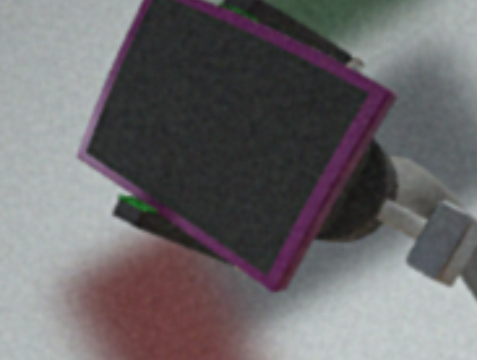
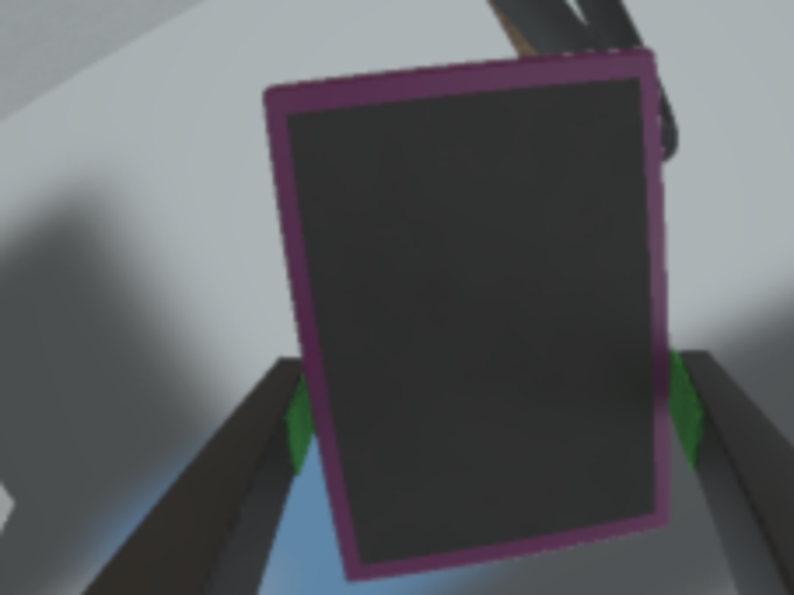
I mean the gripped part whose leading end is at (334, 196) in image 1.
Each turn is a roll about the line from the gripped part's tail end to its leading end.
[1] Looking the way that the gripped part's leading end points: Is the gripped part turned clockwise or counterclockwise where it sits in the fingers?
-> Clockwise

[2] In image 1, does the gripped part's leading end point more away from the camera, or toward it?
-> Toward

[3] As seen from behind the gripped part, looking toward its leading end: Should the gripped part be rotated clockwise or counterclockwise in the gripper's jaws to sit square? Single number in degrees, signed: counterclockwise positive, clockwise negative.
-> 10

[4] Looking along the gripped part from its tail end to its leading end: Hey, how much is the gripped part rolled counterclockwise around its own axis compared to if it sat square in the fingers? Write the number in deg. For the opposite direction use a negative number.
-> -10
